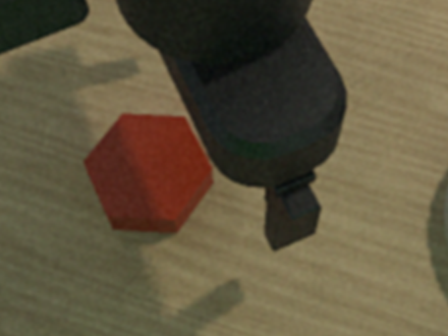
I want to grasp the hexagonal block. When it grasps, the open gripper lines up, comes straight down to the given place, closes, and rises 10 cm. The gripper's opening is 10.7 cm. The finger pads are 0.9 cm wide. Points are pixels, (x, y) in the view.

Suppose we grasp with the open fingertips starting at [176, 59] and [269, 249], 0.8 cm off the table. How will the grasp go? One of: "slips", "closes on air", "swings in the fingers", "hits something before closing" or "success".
closes on air
